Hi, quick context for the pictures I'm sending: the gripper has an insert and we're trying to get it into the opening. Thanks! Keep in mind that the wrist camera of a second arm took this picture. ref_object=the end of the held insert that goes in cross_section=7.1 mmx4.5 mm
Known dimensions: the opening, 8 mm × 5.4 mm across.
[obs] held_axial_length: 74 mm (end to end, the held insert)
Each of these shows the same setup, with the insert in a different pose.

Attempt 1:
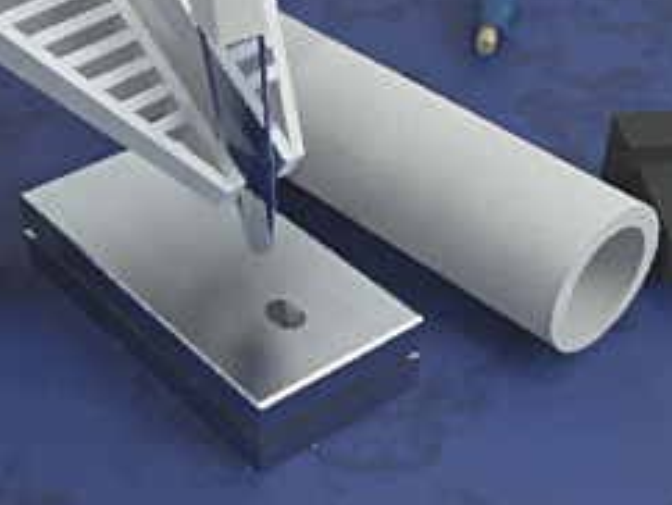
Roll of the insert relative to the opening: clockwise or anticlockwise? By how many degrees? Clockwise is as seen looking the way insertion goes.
Clockwise, 18°

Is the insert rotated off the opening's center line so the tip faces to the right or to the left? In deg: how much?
Right, 6°

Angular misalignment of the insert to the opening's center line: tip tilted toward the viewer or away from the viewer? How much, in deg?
Toward, 1°

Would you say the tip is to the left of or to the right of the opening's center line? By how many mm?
Left, 3.9 mm

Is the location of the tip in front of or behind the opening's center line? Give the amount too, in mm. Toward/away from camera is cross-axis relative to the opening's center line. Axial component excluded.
Behind, 5.0 mm
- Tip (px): [259, 244]
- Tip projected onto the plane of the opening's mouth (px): [260, 295]

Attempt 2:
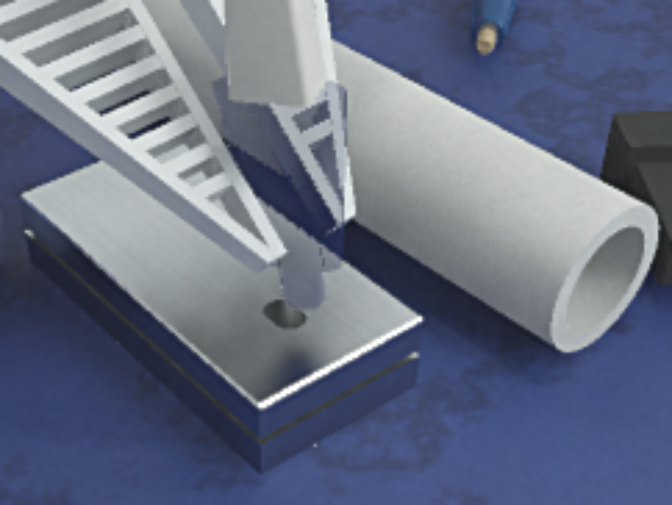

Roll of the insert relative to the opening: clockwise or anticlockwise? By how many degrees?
Anticlockwise, 31°

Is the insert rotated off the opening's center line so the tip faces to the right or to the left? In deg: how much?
Right, 6°

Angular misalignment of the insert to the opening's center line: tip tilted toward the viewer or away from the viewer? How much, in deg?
0°

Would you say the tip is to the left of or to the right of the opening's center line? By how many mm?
Right, 3.3 mm

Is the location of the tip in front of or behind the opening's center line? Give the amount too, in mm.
In front, 3.6 mm
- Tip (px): [305, 301]
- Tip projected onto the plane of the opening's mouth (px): [304, 329]

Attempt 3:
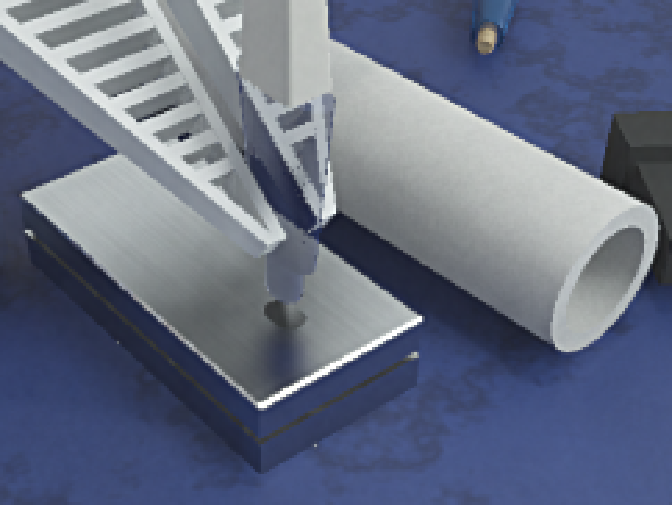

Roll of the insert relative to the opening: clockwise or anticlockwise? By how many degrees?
0°

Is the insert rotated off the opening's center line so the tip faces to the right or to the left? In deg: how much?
0°

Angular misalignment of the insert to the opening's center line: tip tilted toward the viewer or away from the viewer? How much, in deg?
0°

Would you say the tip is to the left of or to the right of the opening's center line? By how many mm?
0.0 mm

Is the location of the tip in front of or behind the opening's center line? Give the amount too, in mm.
0.0 mm
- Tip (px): [284, 294]
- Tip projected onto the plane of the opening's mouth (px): [284, 314]

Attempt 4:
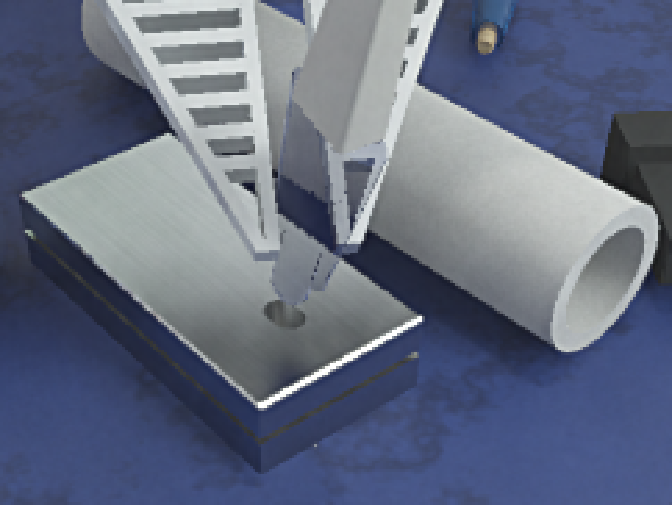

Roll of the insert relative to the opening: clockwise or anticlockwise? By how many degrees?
Clockwise, 4°

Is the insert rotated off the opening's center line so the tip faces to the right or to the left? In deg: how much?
Left, 10°

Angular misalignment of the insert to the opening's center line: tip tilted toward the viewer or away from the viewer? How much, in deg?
Away, 13°

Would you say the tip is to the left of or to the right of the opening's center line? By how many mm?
Right, 0.5 mm

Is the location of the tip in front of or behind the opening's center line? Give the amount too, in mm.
In front, 3.7 mm
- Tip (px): [287, 292]
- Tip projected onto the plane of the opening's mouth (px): [287, 329]

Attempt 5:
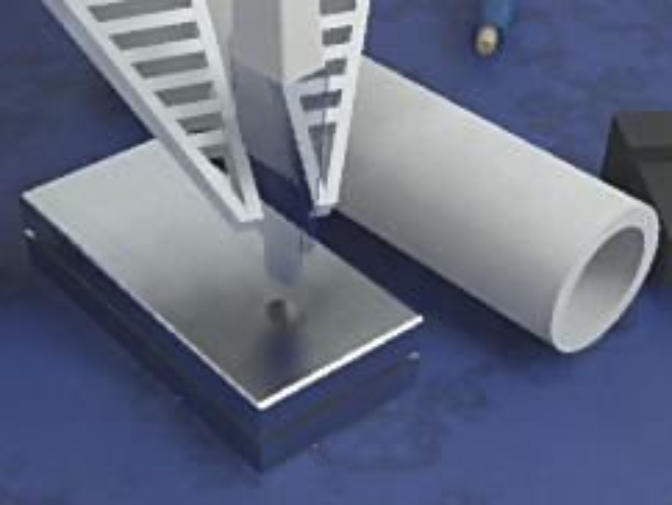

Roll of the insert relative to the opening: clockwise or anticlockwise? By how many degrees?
Anticlockwise, 2°

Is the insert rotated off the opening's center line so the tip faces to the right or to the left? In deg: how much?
Right, 1°

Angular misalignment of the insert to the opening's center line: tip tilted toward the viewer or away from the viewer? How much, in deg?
0°

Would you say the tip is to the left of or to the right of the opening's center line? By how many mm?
Left, 0.2 mm

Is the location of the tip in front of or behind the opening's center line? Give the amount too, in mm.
Behind, 2.3 mm
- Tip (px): [283, 275]
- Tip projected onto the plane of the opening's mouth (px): [283, 305]

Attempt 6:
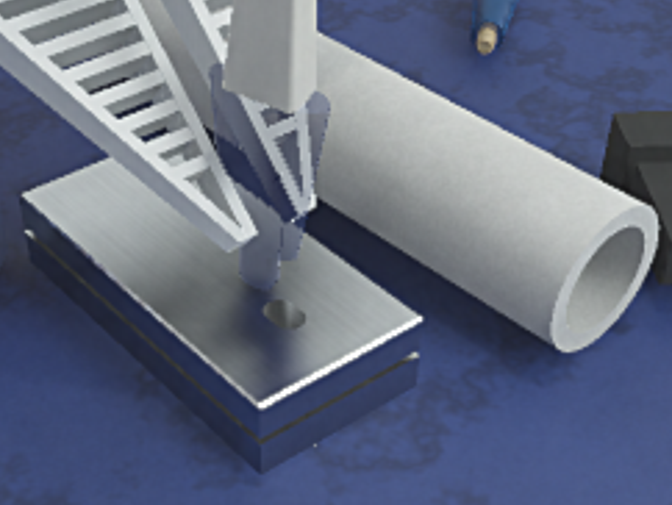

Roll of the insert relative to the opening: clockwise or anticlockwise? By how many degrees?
Anticlockwise, 23°

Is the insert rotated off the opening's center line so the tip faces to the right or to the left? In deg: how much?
Left, 3°

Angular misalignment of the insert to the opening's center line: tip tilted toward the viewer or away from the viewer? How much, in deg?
Away, 5°

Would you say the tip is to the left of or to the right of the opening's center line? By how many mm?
Left, 4.3 mm

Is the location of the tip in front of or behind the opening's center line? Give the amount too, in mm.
Behind, 8.5 mm
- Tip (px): [258, 280]
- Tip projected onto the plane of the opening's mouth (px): [258, 282]

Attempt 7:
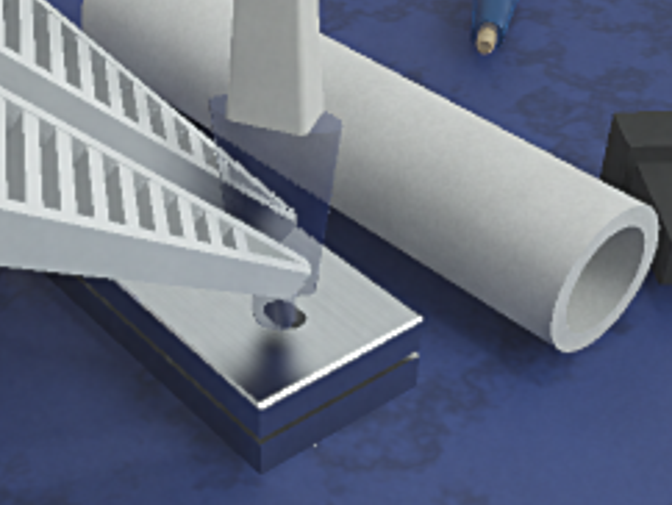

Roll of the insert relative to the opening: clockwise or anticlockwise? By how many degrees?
Anticlockwise, 30°

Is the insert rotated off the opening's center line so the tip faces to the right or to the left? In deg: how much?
Left, 1°

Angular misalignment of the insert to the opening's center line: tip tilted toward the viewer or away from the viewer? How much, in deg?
0°

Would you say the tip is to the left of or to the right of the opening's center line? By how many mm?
Left, 1.7 mm

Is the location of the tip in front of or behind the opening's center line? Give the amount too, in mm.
In front, 4.1 mm
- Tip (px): [273, 322]
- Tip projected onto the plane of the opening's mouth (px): [273, 330]

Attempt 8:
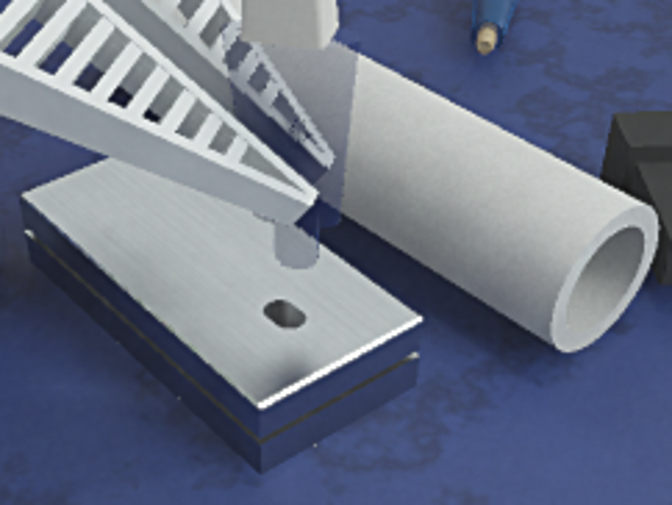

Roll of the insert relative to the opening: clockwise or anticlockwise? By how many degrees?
Anticlockwise, 35°

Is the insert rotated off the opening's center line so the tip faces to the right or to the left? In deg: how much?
Right, 2°

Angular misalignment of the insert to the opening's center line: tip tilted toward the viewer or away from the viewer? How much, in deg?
Toward, 3°

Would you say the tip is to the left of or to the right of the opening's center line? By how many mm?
Right, 2.0 mm

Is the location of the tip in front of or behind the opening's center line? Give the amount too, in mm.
In front, 0.5 mm
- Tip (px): [297, 262]
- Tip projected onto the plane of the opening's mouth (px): [296, 316]
